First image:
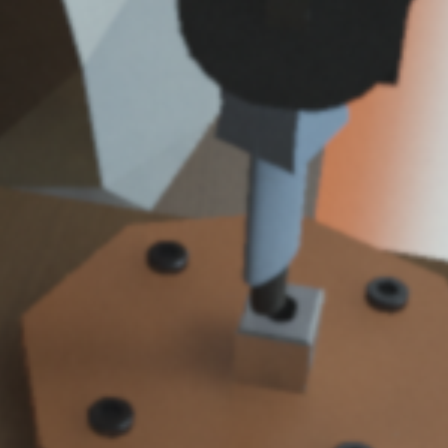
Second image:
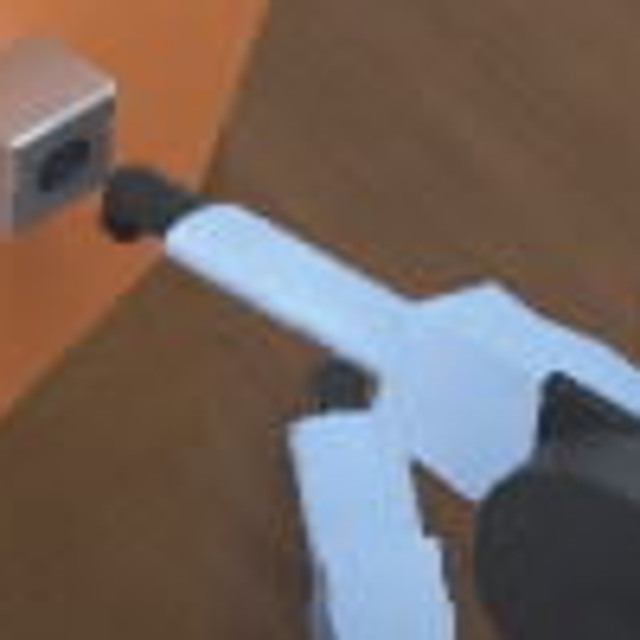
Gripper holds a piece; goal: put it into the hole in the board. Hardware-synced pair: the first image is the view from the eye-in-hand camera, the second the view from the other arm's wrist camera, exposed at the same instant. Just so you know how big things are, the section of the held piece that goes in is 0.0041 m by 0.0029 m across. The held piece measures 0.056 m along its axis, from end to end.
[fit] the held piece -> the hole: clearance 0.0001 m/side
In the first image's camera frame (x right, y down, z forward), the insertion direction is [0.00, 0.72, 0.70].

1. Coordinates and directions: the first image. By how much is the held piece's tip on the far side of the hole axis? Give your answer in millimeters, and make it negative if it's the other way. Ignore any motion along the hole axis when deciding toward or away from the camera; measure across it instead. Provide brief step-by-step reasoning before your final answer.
The first image: tip at (267, 302), hole at (281, 308)
The second image: tip at (123, 184), hole at (63, 165)
Let g be the gap along the axis, d the offset away from the first image's camera, and s the offset to the right in the first image
s ≈ -1.4 mm
In the first image it looks 0.4 mm out along the axis: 0.75 g + 0.67 d = 0.4
In the second image it looks 3.5 mm out along the axis: 0.84 g - 0.31 d - 0.45 s = 3.5
Solving: g = 2.6 mm, d = -2.3 mm
=> -2.3
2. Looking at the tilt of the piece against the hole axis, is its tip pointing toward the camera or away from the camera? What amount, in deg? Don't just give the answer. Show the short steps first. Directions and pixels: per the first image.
Tip at (267, 302)
20 mm back along its center line: (279, 148)
If it were straight, that would be at (284, 134)
The difference has a component of 13.1 px toward the camera
At about 6.7 px/mm, that's 13.1 / 6.7 = 2.0 mm
Its tail end leans asin(2.0 / 20) = 6° that way, so its tip points away from the camera
=> Away, 6°
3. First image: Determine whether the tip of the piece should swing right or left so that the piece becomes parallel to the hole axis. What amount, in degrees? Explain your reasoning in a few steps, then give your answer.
Tip at (267, 302)
20 mm back along its center line: (279, 148)
If it were straight, that would be at (284, 134)
The difference has a component of 3.5 px left
At about 11.41 px/mm, that's 3.5 / 11.41 = 0.3 mm
Its tail end leans asin(0.3 / 20) = 1° that way, so its tip points right
=> Left, 1°
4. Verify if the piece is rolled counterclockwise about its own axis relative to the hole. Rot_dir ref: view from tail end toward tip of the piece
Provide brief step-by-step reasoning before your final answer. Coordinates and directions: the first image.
Across its tip, its midline runs from (255, 296) to (279, 309)
Matched to the hole, that would run from (252, 300) to (282, 305)
So it's rolled about 24° clockwise
=> No
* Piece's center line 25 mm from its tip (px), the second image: (468, 382)
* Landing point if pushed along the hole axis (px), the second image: (92, 163)
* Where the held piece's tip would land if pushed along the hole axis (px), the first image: (265, 322)
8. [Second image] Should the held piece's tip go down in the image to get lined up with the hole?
Yes
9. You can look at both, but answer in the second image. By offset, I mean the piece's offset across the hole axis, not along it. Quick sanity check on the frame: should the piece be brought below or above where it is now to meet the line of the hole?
Below
